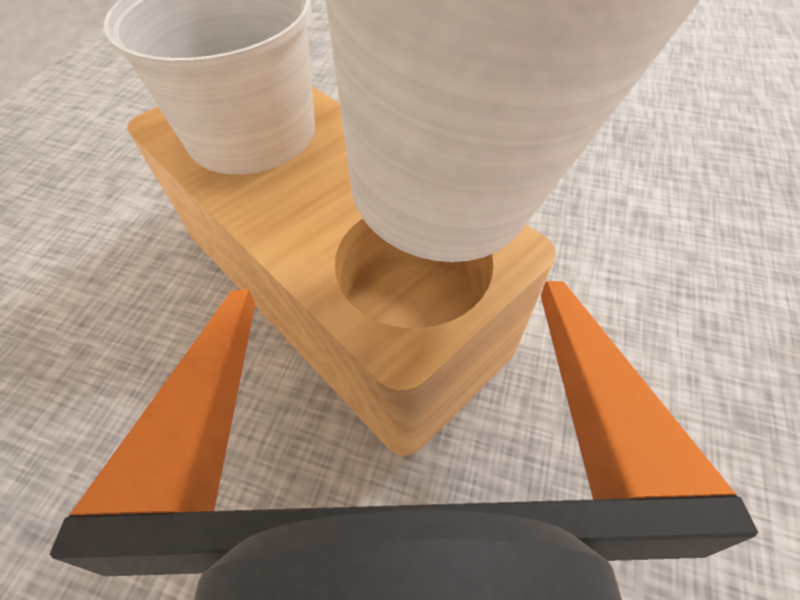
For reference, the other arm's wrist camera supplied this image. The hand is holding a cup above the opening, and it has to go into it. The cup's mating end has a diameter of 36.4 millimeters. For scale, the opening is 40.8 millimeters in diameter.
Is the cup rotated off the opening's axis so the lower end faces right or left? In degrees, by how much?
left, 7°

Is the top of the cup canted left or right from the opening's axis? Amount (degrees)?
right, 7°

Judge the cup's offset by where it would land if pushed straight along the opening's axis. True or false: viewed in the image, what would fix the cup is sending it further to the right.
False

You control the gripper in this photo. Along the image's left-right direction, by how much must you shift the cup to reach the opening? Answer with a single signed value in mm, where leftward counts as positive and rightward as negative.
+5.6 mm

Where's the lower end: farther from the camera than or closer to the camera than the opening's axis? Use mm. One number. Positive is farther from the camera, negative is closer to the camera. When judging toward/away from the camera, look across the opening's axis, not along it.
-3.1

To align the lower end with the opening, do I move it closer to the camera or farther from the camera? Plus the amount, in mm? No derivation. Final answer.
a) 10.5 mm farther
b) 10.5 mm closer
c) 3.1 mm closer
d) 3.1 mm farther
d

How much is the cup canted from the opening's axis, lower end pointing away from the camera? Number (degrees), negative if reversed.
5

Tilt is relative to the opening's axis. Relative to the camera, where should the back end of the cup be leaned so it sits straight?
Away from the camera

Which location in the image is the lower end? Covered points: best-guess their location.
x=441, y=186

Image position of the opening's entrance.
x=413, y=259

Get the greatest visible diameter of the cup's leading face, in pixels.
180 px

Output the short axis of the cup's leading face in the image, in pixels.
134 px

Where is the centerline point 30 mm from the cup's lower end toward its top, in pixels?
x=480, y=40

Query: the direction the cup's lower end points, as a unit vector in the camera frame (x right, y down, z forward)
[-0.11, 0.47, 0.87]

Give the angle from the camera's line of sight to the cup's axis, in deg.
44°

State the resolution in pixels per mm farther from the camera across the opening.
3.0

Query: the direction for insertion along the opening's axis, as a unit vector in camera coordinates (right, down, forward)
[0.02, 0.56, 0.83]

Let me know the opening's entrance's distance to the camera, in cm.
11.6 cm

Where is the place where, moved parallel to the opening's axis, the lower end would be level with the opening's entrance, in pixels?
x=435, y=270
